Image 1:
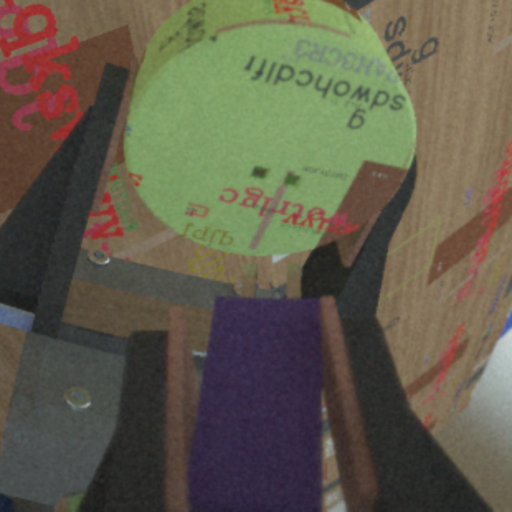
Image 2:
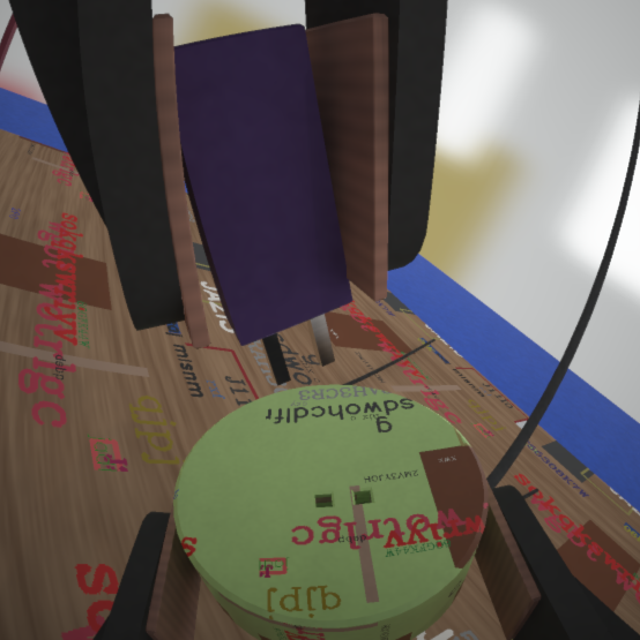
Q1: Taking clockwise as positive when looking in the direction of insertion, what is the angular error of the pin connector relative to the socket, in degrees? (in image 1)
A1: -22°

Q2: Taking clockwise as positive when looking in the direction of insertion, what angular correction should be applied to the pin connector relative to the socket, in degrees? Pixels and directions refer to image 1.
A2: 22°

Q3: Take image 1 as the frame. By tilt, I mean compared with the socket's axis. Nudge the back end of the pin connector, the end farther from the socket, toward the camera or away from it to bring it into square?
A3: Away from it

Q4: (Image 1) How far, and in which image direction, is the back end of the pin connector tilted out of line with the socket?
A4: 8° to the left

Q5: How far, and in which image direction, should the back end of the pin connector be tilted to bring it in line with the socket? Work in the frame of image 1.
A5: 8° to the right

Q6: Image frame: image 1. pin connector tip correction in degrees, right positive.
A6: -8

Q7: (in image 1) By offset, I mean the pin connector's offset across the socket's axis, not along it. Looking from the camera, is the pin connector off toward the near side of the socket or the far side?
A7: Near side

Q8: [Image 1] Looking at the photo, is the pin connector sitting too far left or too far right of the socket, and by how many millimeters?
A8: Too far left, 2 mm

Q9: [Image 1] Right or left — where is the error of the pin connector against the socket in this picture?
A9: Left
